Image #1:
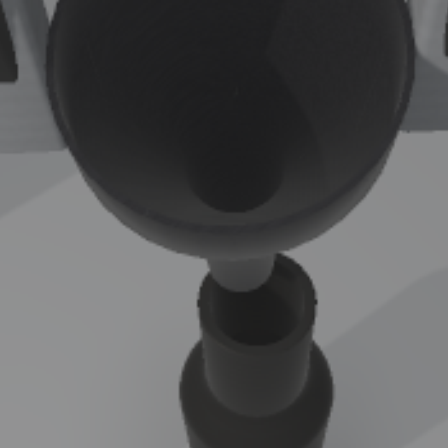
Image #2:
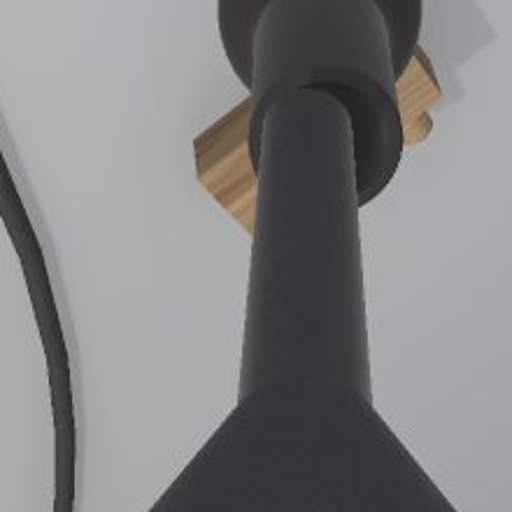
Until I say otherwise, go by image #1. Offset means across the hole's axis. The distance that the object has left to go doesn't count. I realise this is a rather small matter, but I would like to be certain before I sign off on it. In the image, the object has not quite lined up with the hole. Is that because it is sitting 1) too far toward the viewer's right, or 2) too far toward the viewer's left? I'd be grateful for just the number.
2
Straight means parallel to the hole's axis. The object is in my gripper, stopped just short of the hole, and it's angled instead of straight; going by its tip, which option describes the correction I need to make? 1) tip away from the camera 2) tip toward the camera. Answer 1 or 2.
2
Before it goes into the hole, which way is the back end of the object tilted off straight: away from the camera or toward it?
The back end is tilted 11° toward the camera.
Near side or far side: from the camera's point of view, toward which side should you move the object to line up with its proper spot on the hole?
Near side
